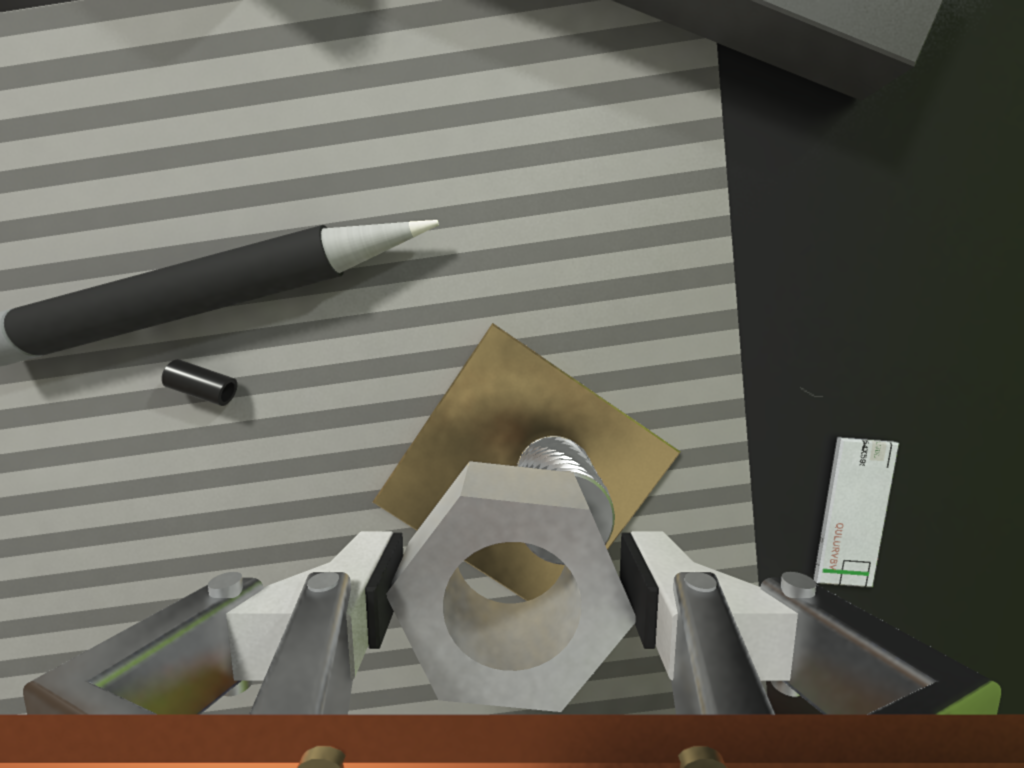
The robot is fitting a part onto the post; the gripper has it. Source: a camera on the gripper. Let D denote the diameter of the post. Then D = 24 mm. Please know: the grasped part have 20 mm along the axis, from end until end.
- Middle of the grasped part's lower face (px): [511, 551]
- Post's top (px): [566, 520]
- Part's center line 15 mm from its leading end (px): [511, 590]
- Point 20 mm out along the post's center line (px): [578, 562]
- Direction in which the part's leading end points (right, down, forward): [-0.01, -0.13, 0.99]
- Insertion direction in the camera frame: [0.00, -0.12, 0.99]
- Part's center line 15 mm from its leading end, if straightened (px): [510, 589]
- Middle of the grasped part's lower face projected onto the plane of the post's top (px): [511, 533]
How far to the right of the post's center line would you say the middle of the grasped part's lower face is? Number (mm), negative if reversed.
-13.3
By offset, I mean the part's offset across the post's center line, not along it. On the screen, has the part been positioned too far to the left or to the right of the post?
It has been positioned too far to the left.
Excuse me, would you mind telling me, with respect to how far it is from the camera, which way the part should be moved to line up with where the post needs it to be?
Nearer the camera
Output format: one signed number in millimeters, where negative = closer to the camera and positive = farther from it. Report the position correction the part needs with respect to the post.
-1.7
